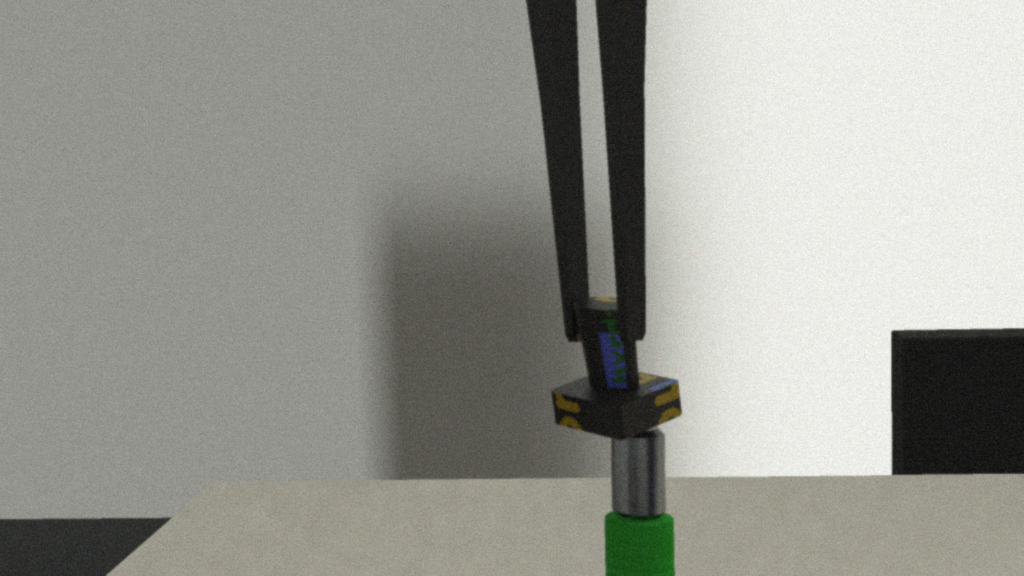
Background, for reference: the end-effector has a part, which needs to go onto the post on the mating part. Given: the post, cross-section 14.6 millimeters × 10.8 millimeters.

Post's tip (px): (637, 427)
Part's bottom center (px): (618, 419)
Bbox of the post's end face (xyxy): [617, 423, 658, 430]
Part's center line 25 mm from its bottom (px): (605, 320)
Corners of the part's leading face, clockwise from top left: (553, 424), (615, 398), (685, 414), (621, 441)
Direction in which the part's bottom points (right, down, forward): [0.14, 0.96, 0.24]
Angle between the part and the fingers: 15°
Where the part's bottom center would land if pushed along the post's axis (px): (618, 429)
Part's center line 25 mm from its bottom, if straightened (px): (616, 316)
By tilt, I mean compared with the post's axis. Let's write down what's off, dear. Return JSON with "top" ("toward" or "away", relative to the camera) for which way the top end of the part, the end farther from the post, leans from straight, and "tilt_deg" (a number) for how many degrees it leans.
{"top": "toward", "tilt_deg": 9}
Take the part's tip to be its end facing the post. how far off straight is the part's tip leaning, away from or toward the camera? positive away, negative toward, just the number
+9°
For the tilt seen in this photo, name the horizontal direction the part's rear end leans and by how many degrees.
Left, 6°
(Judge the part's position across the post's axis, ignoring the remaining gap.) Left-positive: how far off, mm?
4.6 mm
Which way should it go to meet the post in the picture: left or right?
Right
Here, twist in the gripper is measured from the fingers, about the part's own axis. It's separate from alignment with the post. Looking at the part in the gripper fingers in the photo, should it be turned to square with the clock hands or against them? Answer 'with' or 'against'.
with
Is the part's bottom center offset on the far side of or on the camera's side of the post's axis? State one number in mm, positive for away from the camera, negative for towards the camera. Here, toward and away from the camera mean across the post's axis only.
-3.5
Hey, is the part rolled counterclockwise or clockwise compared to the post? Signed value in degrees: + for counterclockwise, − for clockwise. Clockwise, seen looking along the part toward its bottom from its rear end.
1
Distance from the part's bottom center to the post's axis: 5.8 mm
